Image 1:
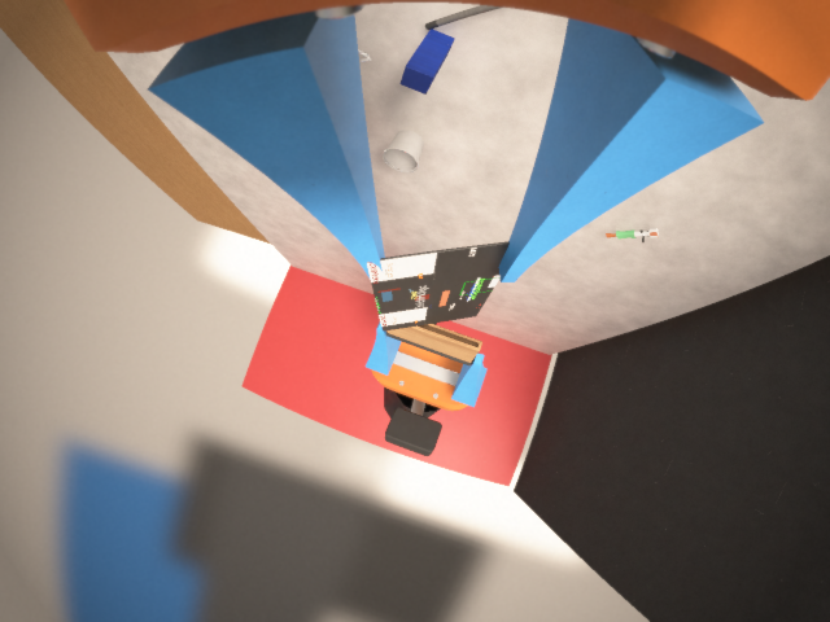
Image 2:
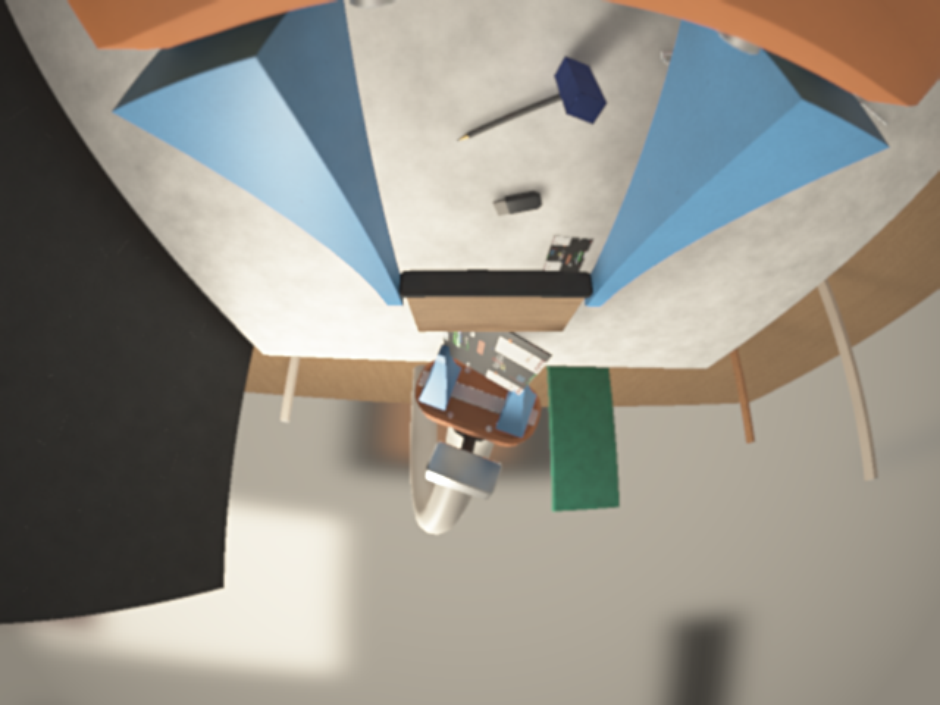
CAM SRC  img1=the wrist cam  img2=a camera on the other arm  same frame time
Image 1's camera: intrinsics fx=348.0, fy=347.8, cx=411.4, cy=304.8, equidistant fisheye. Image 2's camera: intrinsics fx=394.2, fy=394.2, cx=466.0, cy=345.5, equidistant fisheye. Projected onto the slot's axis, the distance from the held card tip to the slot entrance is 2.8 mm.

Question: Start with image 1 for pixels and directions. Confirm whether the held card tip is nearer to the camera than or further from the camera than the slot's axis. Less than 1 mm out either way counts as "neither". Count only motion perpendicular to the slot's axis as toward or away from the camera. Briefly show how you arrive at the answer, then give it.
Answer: Image 1: tip at (430, 323), slot at (432, 328)
Image 2: tip at (495, 323), slot at (491, 325)
Let g be the gap along the axis, d the offset away from image 1's camera, and s the offset to the right in image 1
s ≈ -1.6 mm
In image 1 it looks 3.0 mm out along the axis: 0.28 g + 0.96 d + 0.01 s = 3.0
In image 2 it looks -1.0 mm out along the axis: 0.36 g - 0.93 d - 0.06 s = -1.0
Solving: g = 2.9 mm, d = 2.3 mm
Answer: Further
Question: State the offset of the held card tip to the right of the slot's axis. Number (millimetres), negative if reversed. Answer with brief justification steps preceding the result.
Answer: Tip at (430, 323), slot at (432, 328)
Gap along the axis ≈ 2.8 mm
Pushed straight in, it lands at (429, 324)
Its miss has a component of 2.9 px to the left
Scale that way ≈ 1.75 px/mm
Offset = 2.9 / 1.75 = 1.7 mm
Answer: -1.7
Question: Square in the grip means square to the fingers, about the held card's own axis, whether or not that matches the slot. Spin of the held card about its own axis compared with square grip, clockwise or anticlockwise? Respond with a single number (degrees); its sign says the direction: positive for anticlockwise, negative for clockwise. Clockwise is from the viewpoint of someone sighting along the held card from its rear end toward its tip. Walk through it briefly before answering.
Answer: Across its tip, its midline runs from (385, 330) to (473, 316)
Square in the fingers, that would run from (384, 322) to (474, 323)
So it's rolled about 10° anticlockwise
Answer: 10
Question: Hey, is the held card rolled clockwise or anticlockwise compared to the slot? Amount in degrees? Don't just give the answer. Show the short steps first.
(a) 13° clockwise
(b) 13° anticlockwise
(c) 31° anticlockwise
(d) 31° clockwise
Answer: Across its tip, its midline runs from (385, 330) to (473, 316)
Matched to the slot, that would run from (387, 307) to (472, 338)
So it's rolled about 31° anticlockwise
Answer: c
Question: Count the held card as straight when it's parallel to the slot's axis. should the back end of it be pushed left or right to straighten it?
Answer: left
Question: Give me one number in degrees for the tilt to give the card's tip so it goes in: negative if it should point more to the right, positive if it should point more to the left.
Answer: -2°
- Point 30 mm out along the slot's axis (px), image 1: (434, 311)
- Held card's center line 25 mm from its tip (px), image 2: (490, 342)
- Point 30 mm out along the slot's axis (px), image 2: (487, 347)
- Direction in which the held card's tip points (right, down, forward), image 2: [0.03, -0.30, -0.95]
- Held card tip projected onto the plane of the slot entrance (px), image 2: (496, 321)
